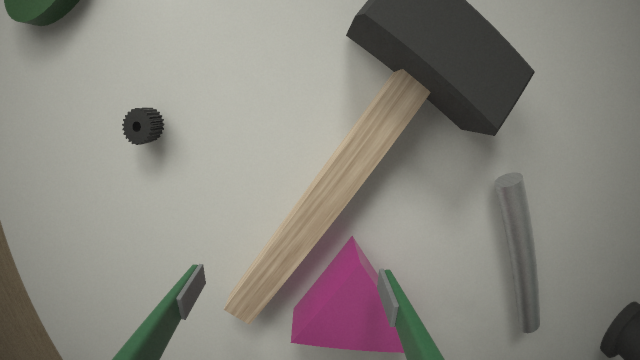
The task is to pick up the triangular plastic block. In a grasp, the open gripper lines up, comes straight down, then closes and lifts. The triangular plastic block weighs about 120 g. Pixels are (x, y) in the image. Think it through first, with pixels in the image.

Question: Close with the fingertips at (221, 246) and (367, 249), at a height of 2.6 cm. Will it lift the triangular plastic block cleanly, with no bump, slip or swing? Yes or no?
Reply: Way in: clear.
The fingers overlap it by 1.5 cm from their tips.
They only catch its edge, so the first finger pushes it aside.
Answer: No
